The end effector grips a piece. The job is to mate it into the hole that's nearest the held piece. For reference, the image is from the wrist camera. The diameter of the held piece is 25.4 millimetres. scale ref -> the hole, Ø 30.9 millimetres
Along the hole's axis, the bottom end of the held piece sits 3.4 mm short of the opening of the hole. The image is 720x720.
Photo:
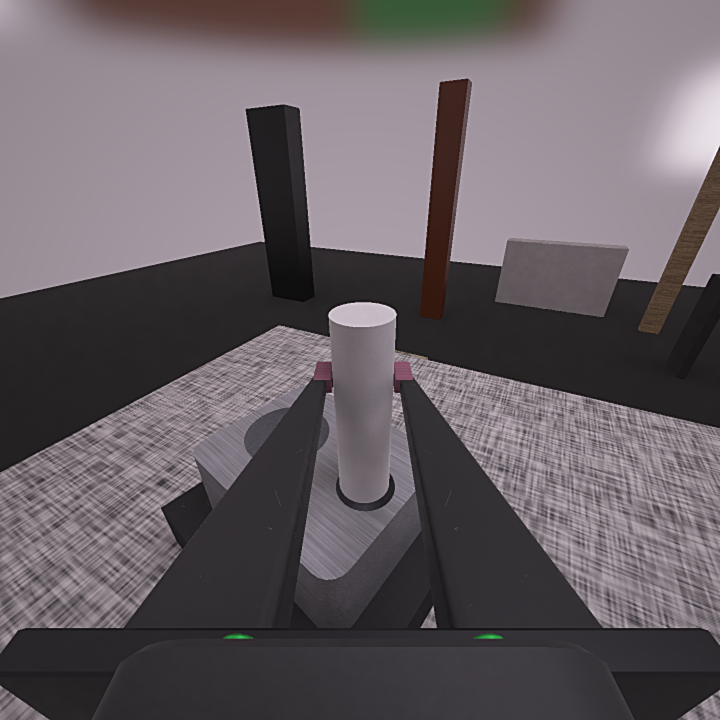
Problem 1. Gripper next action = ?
It's lined up and straight, so push it straight in.
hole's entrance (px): (365, 485)
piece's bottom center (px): (364, 481)
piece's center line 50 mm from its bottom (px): (363, 403)
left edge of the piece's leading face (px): (339, 481)
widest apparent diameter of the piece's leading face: 49 px
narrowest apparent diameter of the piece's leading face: 40 px
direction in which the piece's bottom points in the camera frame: [0.01, 0.87, 0.50]
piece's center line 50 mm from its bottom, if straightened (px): (364, 403)
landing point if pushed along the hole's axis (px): (364, 486)
